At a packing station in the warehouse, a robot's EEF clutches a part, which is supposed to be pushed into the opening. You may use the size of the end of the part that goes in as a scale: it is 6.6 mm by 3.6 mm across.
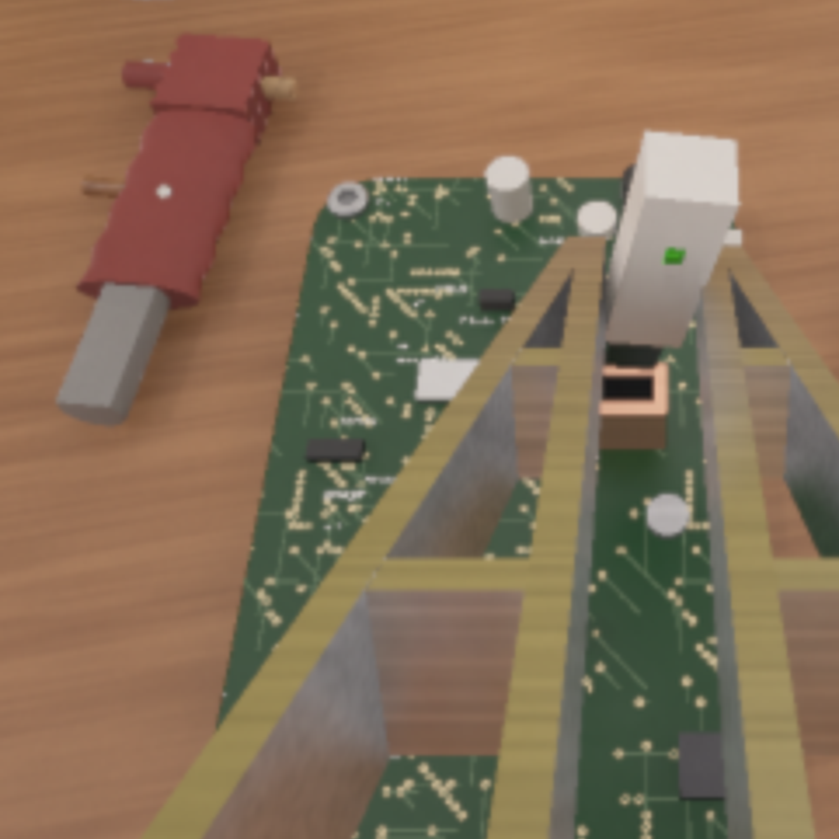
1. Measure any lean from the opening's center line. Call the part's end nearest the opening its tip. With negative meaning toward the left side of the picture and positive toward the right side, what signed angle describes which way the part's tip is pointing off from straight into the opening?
-9.6°
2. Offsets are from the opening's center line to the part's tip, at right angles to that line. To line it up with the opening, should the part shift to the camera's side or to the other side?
the other side
